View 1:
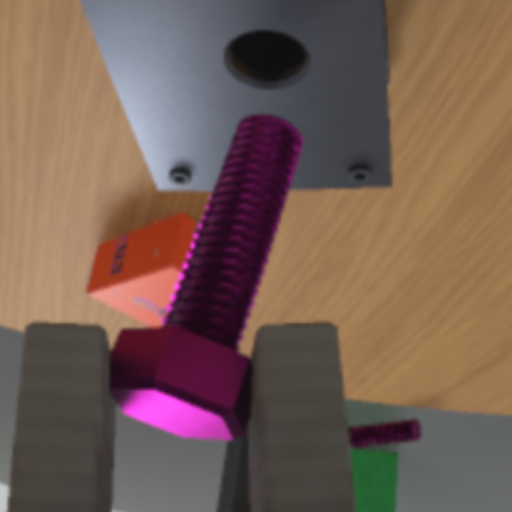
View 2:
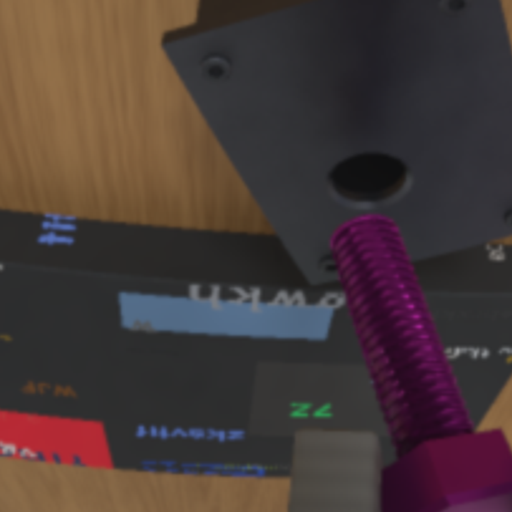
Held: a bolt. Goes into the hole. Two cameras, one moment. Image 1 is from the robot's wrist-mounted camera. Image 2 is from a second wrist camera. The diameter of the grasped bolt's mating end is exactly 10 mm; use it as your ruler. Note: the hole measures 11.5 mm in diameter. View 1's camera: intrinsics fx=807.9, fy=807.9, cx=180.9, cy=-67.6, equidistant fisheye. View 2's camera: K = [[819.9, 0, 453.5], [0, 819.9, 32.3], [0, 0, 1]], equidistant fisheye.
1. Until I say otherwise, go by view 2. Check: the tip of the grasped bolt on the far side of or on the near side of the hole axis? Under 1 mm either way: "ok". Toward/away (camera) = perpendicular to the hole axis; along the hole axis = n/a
Near side

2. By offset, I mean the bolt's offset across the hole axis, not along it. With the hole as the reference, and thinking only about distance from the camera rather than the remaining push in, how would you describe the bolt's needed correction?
Further from the camera

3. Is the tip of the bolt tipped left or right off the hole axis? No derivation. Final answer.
Left
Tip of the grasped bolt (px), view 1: (270, 134)
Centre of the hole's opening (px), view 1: (267, 60)
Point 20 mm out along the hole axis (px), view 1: (254, 171)
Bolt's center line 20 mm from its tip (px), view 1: (229, 253)
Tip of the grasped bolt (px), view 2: (363, 235)
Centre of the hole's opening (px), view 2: (369, 182)
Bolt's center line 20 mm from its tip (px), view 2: (404, 356)
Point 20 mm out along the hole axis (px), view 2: (382, 293)
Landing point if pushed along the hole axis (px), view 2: (356, 172)
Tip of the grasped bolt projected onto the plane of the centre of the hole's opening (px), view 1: (276, 73)
